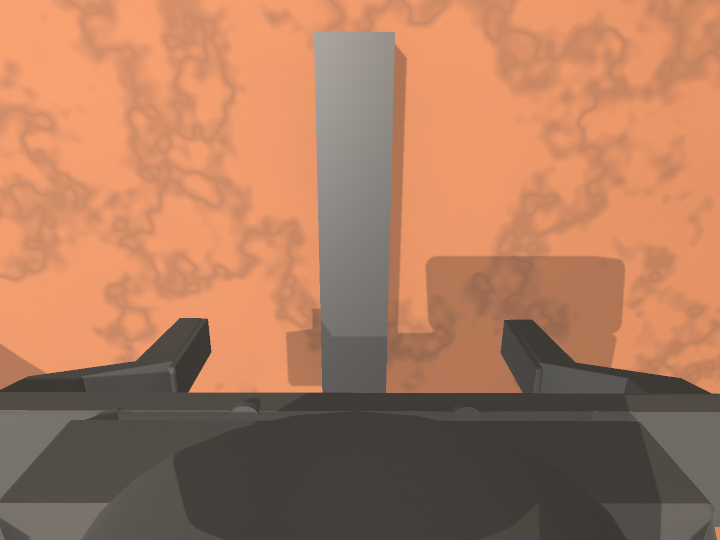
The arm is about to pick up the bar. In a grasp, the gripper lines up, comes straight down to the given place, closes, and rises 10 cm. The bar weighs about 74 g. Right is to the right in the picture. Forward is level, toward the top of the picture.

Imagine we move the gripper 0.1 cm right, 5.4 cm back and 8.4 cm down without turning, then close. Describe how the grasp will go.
It's held firmly, and lifts cleanly.

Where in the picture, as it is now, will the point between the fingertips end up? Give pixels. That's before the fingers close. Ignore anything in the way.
(359, 360)

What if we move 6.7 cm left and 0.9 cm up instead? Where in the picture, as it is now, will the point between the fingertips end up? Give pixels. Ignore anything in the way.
(71, 354)

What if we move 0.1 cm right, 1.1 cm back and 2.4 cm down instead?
(361, 331)

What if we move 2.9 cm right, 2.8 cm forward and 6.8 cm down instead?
(436, 182)

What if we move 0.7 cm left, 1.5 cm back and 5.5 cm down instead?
(336, 304)

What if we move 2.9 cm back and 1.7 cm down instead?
(356, 395)

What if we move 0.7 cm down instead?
(356, 323)

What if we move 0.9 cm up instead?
(356, 352)

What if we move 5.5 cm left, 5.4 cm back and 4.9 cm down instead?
(213, 405)
